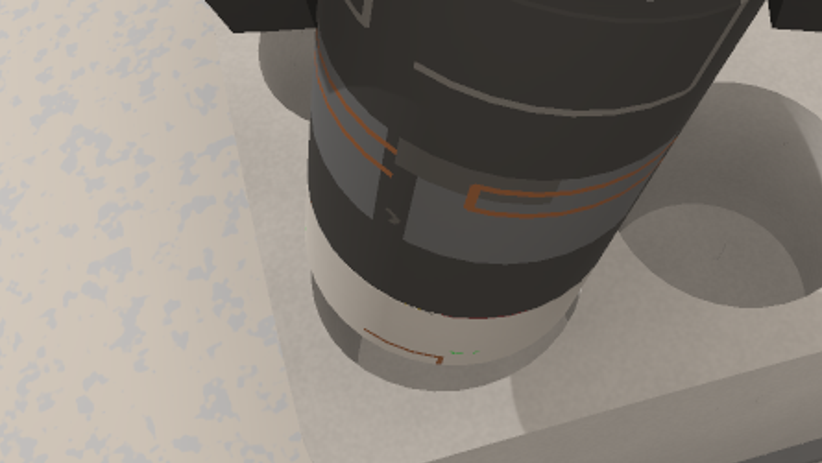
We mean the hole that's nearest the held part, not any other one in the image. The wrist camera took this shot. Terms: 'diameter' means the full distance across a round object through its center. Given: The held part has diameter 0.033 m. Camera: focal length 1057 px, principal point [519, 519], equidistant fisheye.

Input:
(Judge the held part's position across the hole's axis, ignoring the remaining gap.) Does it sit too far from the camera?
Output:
No.
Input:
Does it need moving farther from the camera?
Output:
Yes.
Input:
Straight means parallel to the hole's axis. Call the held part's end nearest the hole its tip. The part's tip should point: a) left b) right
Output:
b
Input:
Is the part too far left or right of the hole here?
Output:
right
